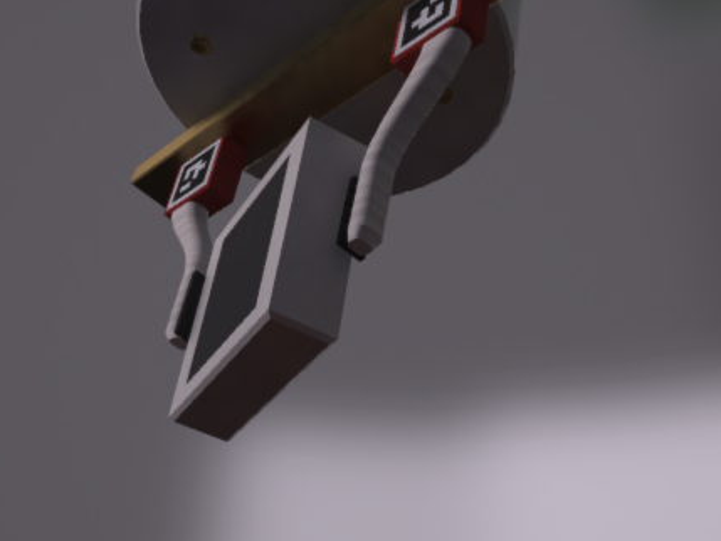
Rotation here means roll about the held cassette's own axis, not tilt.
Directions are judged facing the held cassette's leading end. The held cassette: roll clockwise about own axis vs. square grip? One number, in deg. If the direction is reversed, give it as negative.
-15

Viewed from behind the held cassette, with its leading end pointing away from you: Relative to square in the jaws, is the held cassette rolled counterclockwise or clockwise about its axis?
clockwise

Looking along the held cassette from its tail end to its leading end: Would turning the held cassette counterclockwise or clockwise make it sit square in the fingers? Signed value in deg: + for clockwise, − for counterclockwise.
-15
